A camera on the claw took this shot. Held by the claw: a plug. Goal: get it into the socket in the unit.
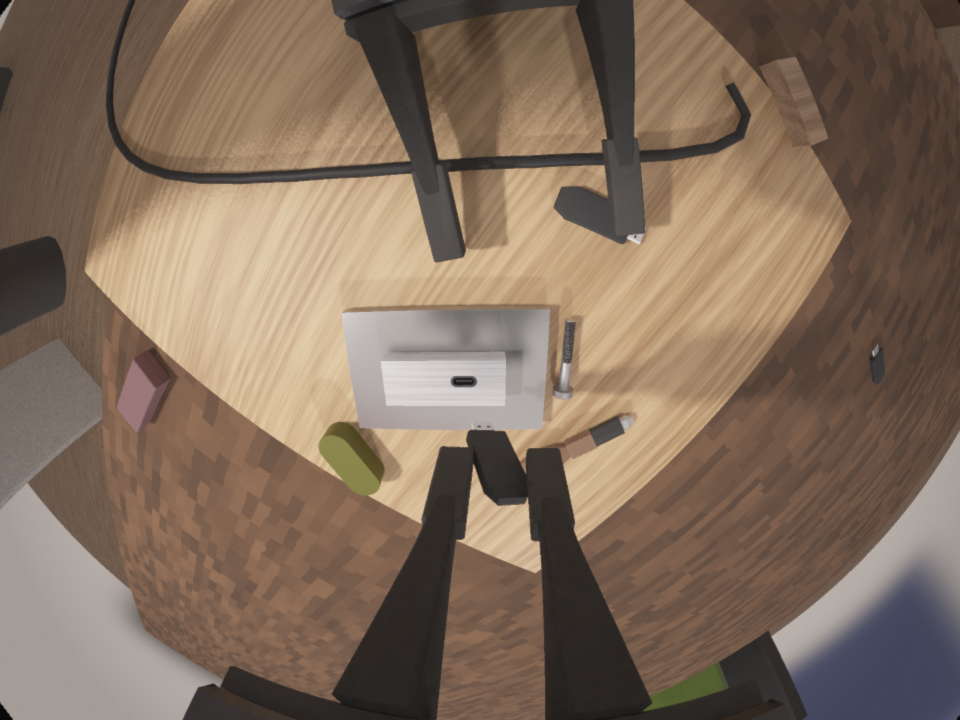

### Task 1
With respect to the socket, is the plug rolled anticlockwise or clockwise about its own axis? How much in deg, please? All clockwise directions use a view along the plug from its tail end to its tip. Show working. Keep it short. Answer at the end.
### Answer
Across its tip, its midline runs from (470, 423) to (491, 424)
Matched to the socket, that would run from (470, 425) to (491, 422)
So it's rolled about 13° clockwise
=> 13° clockwise

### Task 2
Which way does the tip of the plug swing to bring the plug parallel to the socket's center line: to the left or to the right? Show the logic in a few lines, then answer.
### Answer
Tip at (481, 423)
30 mm back along its center line: (503, 479)
If it were straight, that would be at (480, 475)
The difference has a component of 23.5 px to the right
At about 3.17 px/mm, that's 23.5 / 3.17 = 7.4 mm
Its tail end leans asin(7.4 / 30) = 14° that way, so its tip points to the left
=> Right

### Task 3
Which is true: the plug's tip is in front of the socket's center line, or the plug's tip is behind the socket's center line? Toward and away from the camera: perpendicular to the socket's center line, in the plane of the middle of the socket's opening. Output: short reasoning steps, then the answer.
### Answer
Tip at (481, 423), socket at (463, 381)
Gap along the axis ≈ 16.3 mm
Pushed straight in, it lands at (481, 403)
Its miss has a component of 20.5 px away from the viewer
Scale that way ≈ 2.14 px/mm
Offset = 20.5 / 2.14 = 9.6 mm
=> Behind

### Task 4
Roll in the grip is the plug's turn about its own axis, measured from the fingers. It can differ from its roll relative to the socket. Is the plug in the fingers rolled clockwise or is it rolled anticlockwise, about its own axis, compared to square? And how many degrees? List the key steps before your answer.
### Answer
Across its tip, its midline runs from (470, 423) to (491, 424)
Square in the fingers, that would run from (470, 425) to (491, 422)
So it's rolled about 14° clockwise
=> 14° clockwise

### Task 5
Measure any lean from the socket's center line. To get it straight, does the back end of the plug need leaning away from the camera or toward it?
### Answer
Toward the camera
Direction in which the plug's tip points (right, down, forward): [-0.25, -0.46, 0.85]
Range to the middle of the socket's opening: 15.1 cm
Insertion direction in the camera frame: [0.00, -0.38, 0.92]
